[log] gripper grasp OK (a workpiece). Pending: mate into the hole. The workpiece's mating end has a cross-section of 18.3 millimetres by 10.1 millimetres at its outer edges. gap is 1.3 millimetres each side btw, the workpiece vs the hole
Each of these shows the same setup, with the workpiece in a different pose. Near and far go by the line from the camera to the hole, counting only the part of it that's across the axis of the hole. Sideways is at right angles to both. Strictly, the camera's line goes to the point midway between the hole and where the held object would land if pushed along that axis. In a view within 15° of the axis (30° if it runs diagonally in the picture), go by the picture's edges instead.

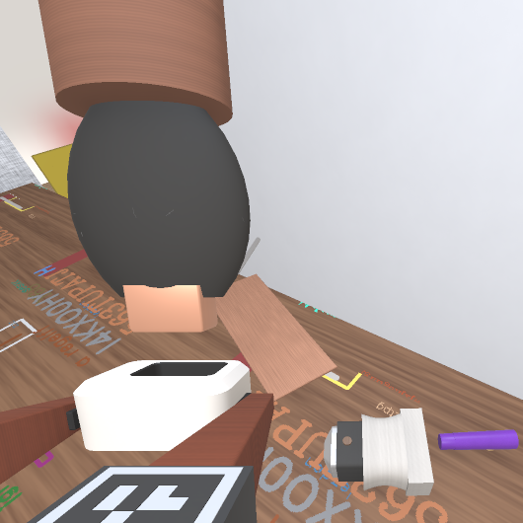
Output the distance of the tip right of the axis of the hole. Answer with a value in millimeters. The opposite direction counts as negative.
0.0

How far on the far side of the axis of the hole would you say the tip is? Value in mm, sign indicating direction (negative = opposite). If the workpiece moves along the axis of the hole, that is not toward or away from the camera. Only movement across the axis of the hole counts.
0.0

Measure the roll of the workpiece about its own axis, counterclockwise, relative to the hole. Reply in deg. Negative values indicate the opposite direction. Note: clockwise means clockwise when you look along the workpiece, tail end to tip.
0
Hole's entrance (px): [181, 368]

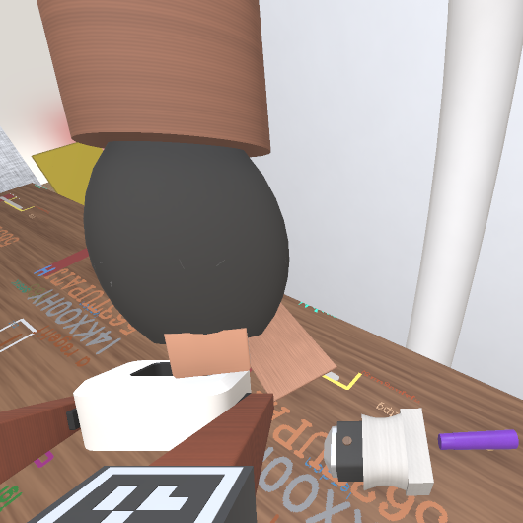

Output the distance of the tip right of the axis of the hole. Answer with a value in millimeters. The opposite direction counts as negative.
8.0

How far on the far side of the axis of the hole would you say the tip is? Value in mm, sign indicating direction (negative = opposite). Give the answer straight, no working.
-6.2

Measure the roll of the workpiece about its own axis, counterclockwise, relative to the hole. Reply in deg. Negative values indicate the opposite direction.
16
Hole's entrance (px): [181, 368]

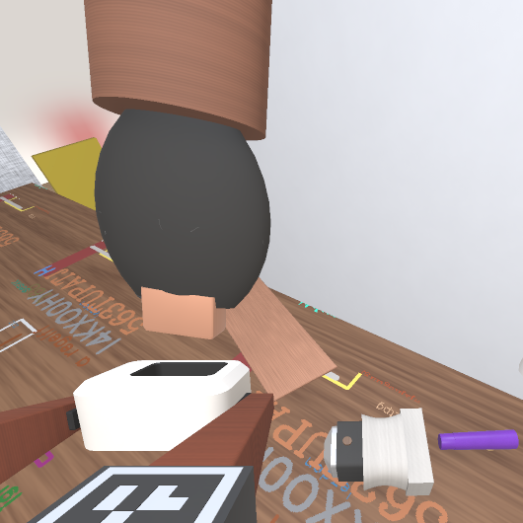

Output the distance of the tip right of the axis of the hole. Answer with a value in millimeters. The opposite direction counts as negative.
2.4

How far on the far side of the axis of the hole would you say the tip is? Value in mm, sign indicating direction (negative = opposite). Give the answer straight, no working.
4.5

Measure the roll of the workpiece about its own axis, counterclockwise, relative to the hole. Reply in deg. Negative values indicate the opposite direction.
0
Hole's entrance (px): [181, 368]

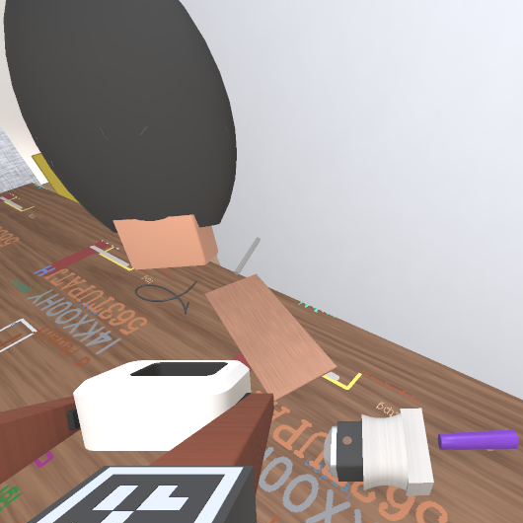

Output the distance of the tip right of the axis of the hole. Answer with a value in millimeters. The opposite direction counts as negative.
2.3

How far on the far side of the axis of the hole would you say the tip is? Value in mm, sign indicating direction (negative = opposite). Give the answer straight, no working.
1.0

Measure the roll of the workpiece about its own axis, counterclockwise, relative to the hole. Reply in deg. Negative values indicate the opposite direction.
0
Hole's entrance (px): [181, 368]

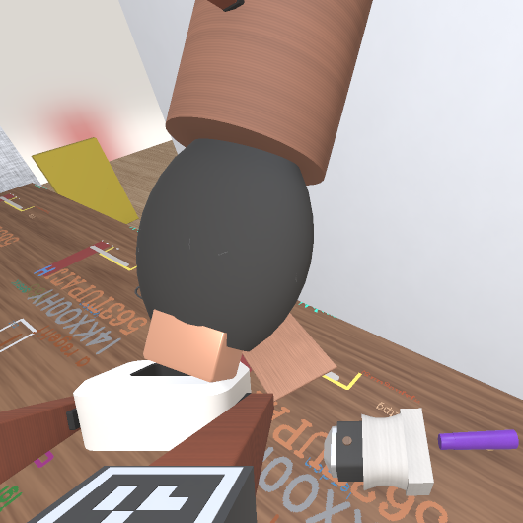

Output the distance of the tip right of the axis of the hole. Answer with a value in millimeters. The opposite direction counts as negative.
2.0

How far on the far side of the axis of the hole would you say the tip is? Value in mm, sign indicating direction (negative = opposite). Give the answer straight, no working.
-13.7

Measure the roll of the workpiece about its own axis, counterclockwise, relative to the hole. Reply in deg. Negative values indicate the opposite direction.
-13
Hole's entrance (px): [181, 368]

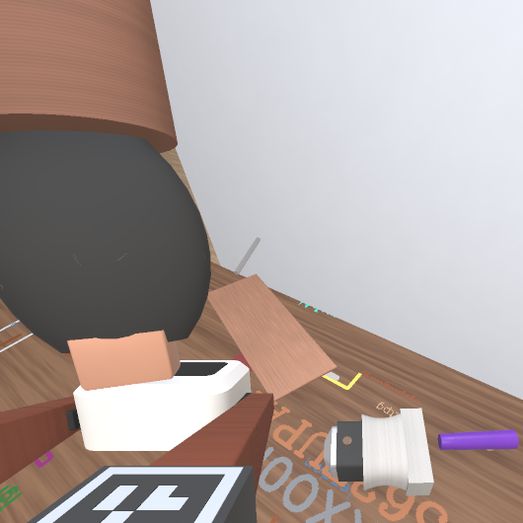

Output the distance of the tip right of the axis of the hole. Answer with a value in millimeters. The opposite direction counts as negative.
-10.3

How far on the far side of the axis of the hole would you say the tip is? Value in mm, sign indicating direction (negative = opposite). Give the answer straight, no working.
-7.1

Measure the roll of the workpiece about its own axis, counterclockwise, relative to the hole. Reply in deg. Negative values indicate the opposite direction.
16
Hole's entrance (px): [181, 368]

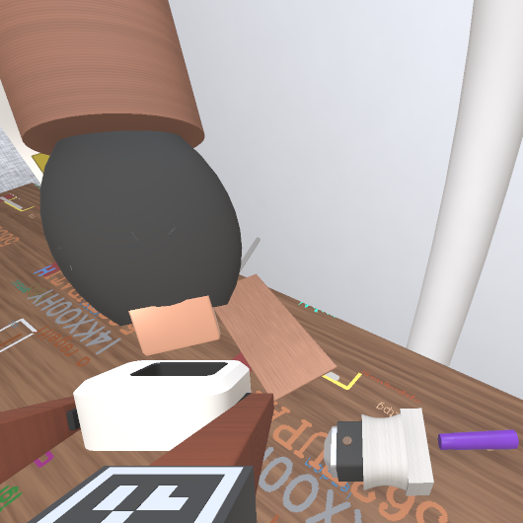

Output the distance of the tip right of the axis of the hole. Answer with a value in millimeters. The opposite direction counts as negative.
1.7

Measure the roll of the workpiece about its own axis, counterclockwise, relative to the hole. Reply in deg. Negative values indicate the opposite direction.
20
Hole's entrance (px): [181, 368]
